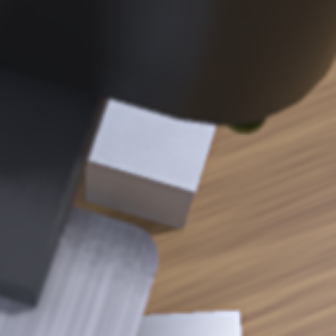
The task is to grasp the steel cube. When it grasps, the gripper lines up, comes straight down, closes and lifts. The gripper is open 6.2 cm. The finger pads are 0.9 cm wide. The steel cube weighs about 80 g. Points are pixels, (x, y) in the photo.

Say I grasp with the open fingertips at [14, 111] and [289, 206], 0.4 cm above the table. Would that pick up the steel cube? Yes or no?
Yes
